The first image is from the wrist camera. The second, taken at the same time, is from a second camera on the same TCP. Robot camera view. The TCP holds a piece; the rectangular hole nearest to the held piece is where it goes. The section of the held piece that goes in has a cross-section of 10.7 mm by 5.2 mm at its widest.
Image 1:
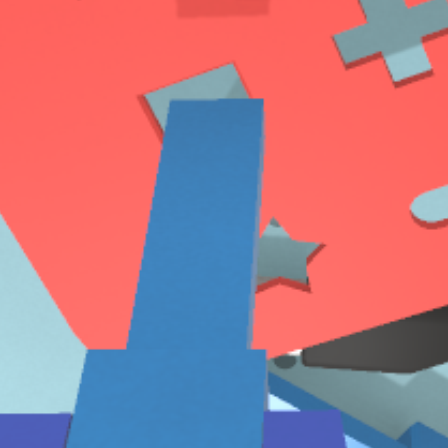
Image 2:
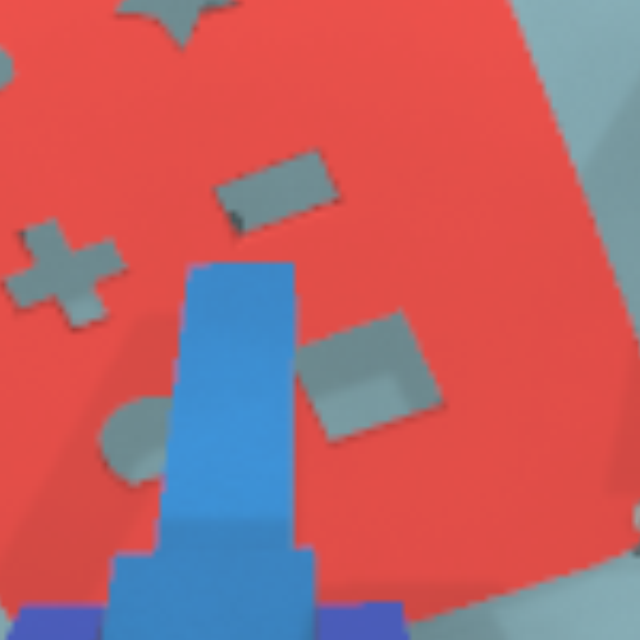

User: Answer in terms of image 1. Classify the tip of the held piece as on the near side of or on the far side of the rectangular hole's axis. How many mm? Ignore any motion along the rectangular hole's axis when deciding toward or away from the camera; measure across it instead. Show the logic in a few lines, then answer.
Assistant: Image 1: tip at x=218, y=115, rectangular hole at x=197, y=103
Image 2: tip at x=243, y=281, rectangular hole at x=275, y=198
Let g be the gap along the axis, d the offset away from image 1's camera, and s the offset to the right in image 1
s ≈ 2.6 mm
In image 1 it looks 1.1 mm out along the axis: 0.5 g + 0.86 d - 0.01 s = 1.1
In image 2 it looks 8.7 mm out along the axis: 0.47 g - 0.88 d - 0.05 s = 8.7
Solving: g = 10.2 mm, d = -4.6 mm
Answer: Near side, 4.6 mm

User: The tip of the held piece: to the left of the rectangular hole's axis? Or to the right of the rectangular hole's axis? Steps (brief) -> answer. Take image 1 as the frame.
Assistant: Tip at x=218, y=115, rectangular hole at x=197, y=103
Gap along the axis ≈ 10.1 mm
Pushed straight in, it lands at x=222, y=73
Its miss has a component of 21.4 px right
Scale that way ≈ 8.19 px/mm
Offset = 21.4 / 8.19 = 2.6 mm
Answer: Right

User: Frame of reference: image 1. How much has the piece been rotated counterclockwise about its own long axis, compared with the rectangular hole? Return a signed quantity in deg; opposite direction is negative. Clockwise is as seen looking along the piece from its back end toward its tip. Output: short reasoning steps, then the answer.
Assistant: Across its tip, its midline runs from x=178, y=116 to x=258, y=115
Matched to the rectangular hole, that would run from x=181, y=128 to x=255, y=102
So it's rolled about 21° clockwise
Answer: -21

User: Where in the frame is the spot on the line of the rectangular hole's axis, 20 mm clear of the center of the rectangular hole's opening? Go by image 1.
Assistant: x=186, y=193

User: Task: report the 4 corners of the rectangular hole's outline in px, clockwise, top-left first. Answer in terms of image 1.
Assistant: x=141, y=97, x=232, y=64, x=253, y=109, x=164, y=141

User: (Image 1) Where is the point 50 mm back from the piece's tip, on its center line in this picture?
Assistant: x=183, y=408

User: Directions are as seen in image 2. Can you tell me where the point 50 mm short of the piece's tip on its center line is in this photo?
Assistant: x=221, y=615

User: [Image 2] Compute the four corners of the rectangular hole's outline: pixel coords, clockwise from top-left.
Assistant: x=210, y=192, x=316, y=152, x=340, y=204, x=236, y=242

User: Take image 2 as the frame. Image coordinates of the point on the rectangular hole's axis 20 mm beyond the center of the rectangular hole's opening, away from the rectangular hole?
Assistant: x=270, y=296

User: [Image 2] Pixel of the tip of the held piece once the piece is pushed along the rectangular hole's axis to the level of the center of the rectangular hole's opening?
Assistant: x=247, y=233

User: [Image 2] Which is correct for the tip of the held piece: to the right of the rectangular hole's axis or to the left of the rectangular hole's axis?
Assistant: Left

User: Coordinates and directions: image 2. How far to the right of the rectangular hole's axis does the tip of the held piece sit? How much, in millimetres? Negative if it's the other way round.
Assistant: -2.8

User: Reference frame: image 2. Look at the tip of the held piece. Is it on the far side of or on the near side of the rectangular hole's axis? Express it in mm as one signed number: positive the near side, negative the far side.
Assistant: -4.5

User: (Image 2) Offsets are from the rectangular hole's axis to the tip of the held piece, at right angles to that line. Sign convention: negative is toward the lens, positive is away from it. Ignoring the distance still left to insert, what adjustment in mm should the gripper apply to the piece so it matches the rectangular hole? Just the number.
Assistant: -4.5

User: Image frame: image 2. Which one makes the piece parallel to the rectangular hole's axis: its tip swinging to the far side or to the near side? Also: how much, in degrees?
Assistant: 0 deg
